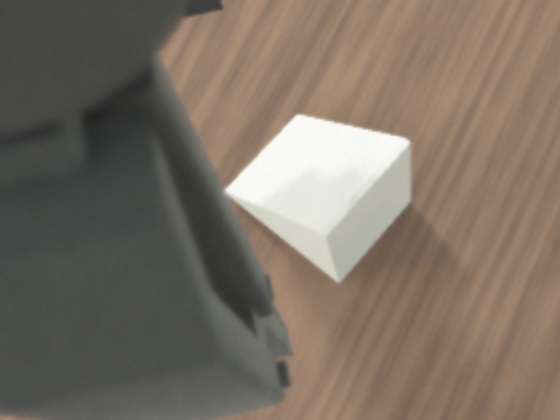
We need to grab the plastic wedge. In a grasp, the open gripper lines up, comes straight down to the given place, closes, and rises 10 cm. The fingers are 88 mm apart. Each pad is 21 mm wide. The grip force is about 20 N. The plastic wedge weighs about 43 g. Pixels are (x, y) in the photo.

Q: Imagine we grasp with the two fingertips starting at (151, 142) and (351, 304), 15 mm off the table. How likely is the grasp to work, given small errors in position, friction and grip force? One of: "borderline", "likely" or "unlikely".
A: unlikely
